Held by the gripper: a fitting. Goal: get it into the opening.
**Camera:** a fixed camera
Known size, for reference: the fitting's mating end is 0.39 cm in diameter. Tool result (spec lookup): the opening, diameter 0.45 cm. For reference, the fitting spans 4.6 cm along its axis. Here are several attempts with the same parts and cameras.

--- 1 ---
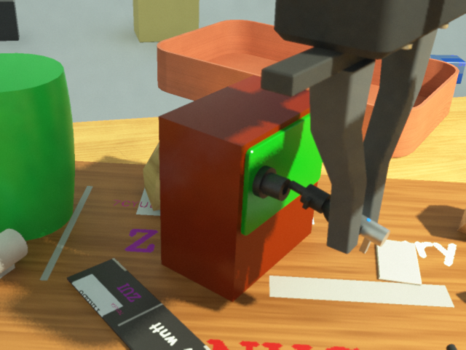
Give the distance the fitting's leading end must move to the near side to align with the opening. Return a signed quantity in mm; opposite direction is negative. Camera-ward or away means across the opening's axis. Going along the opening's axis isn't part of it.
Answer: +2
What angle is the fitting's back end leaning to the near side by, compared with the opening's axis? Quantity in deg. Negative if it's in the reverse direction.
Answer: -6
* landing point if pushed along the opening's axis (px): (289, 183)
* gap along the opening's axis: 0 mm

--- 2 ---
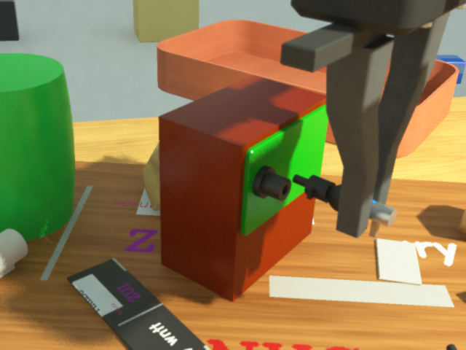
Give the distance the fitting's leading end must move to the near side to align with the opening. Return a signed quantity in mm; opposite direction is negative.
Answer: +3
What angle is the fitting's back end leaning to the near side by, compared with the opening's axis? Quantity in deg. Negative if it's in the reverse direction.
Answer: +2
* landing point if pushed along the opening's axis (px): (293, 177)
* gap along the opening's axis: 1 mm

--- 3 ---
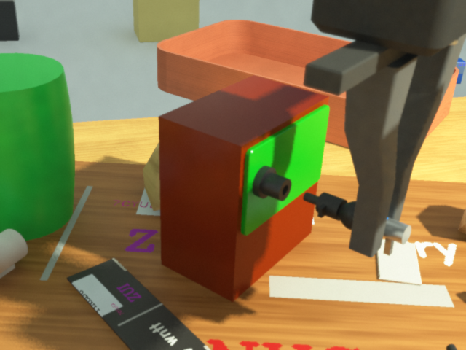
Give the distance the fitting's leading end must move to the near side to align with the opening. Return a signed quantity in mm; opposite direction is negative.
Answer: +1
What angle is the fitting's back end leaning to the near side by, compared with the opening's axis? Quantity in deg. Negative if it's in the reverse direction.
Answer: +5
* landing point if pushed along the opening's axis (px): (286, 189)
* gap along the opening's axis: 9 mm
